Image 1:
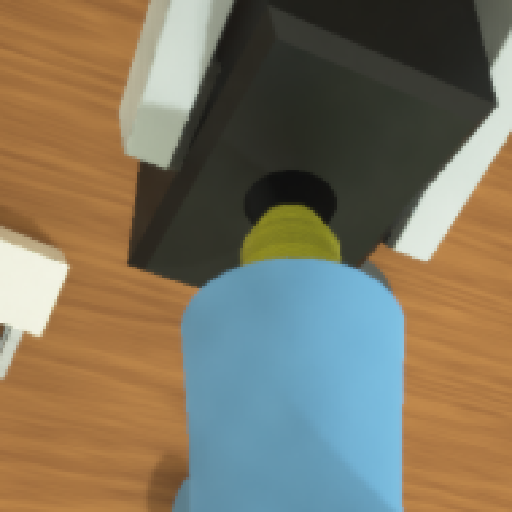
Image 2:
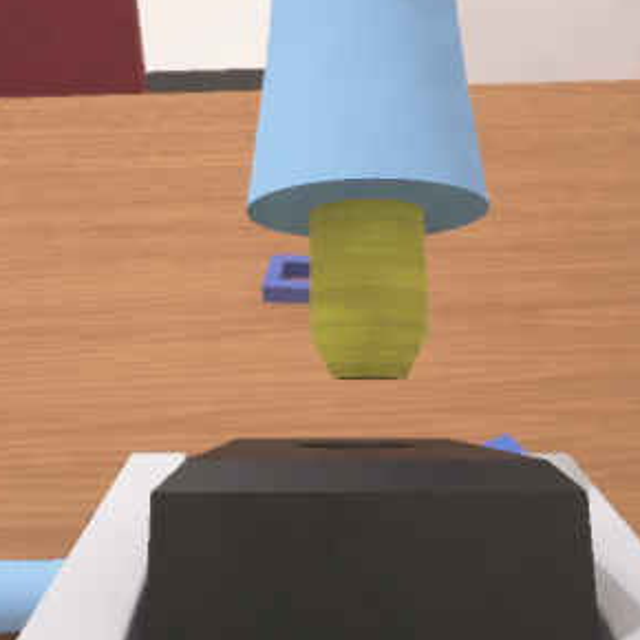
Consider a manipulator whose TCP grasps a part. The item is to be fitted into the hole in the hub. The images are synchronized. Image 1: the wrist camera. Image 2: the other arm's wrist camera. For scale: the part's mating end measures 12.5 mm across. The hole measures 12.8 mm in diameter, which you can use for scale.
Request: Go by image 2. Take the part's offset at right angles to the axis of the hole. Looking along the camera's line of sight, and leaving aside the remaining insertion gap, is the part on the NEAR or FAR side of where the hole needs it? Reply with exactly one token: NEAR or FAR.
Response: NEAR
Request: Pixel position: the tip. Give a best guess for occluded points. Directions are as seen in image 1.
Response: x=289, y=226
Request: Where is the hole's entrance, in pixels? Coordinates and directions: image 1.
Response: x=290, y=205
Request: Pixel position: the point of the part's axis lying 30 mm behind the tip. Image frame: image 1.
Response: x=293, y=421
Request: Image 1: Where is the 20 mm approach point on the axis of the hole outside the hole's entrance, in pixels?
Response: x=292, y=319
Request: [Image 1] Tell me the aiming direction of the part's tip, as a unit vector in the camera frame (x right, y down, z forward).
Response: [0.02, -0.80, 0.59]
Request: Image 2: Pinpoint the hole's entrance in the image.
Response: x=354, y=445
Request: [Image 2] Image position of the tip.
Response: x=369, y=378
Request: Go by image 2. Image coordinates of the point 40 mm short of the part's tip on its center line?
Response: x=362, y=29
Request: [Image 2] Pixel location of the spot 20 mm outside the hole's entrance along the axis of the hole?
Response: x=352, y=259
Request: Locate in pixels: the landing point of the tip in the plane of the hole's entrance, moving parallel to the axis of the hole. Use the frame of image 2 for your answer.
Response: x=370, y=446
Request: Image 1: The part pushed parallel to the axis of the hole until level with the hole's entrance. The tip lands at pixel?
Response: x=289, y=189
